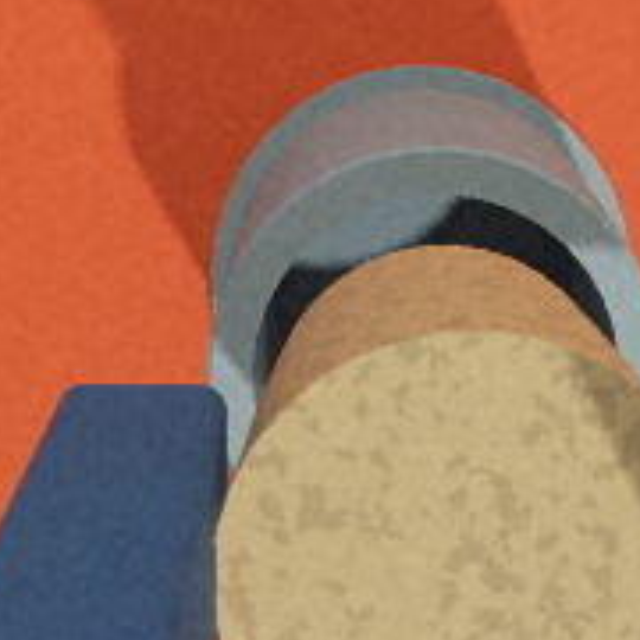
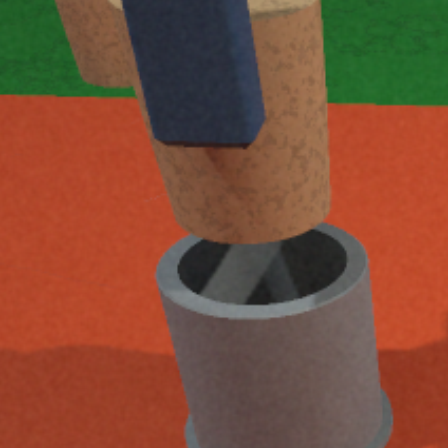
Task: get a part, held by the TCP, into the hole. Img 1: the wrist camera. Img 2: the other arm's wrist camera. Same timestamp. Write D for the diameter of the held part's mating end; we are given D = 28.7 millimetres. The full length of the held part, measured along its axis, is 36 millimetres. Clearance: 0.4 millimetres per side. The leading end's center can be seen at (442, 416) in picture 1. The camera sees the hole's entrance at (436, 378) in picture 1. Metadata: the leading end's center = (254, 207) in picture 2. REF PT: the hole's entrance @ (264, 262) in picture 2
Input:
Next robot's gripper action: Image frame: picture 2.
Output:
It's lined up and straight, so slide it straight in.
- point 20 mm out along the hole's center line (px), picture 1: (447, 448)
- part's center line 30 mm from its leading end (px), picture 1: (464, 549)
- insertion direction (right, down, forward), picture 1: [-0.04, -0.34, 0.94]
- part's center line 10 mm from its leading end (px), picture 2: (244, 153)
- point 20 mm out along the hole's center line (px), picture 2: (246, 158)
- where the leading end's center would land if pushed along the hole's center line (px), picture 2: (263, 262)
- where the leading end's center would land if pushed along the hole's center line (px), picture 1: (436, 380)
